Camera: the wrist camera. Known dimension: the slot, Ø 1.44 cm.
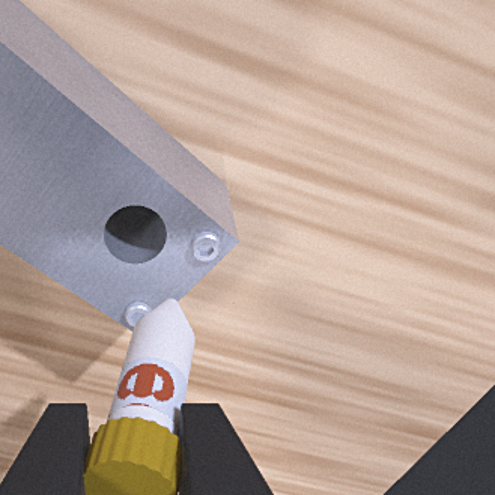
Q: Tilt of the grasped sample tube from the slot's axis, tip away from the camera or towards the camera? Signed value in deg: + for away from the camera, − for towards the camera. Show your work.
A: Tip at (171, 304)
30 mm back along its center line: (148, 404)
If it were straight, that would be at (178, 403)
The difference has a component of 1.7 px away from the camera
At about 4.06 px/mm, that's 1.7 / 4.06 = 0.4 mm
Its back end leans asin(0.4 / 30) = 1° that way, so its tip points towards the camera
=> -1
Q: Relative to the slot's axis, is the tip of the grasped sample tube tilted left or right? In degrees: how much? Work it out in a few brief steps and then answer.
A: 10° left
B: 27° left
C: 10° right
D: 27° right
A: Tip at (171, 304)
30 mm back along its center line: (148, 404)
If it were straight, that would be at (178, 403)
The difference has a component of 30.1 px left
At about 5.64 px/mm, that's 30.1 / 5.64 = 5.3 mm
Its back end leans asin(5.3 / 30) = 10° that way, so its tip points right
=> C
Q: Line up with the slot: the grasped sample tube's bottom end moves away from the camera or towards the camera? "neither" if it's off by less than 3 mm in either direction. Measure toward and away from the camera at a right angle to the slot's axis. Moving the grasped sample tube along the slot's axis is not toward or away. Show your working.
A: Tip at (171, 304), slot at (135, 235)
Gap along the axis ≈ 21.1 mm
Pushed straight in, it lands at (167, 252)
Its miss has a component of 18.0 px away from the camera
Scale that way ≈ 3.97 px/mm
Offset = 18.0 / 3.97 = 4.5 mm
=> Towards
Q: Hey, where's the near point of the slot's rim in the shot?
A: (133, 205)
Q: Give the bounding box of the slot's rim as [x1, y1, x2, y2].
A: [103, 205, 166, 263]
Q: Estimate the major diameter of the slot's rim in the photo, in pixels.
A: 63
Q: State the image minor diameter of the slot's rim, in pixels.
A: 58
